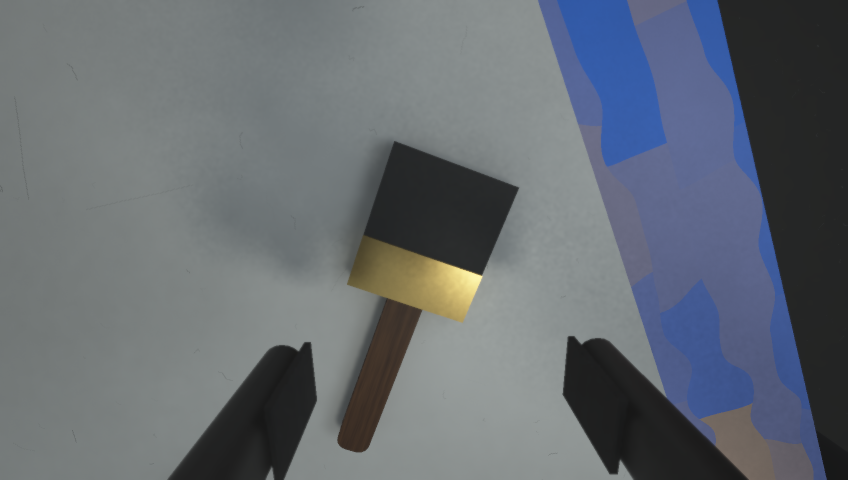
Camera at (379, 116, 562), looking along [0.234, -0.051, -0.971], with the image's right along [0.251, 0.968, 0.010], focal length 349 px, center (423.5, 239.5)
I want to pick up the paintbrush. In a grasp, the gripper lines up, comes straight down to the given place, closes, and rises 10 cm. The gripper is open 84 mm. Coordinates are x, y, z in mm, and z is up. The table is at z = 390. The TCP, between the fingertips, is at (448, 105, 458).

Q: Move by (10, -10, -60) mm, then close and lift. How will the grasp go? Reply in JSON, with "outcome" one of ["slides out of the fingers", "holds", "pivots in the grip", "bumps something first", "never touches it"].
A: {"outcome": "holds"}

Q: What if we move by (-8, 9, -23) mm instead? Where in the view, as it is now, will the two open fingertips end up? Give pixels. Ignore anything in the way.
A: (346, 313) and (559, 309)

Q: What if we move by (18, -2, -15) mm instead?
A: (336, 389) and (551, 384)
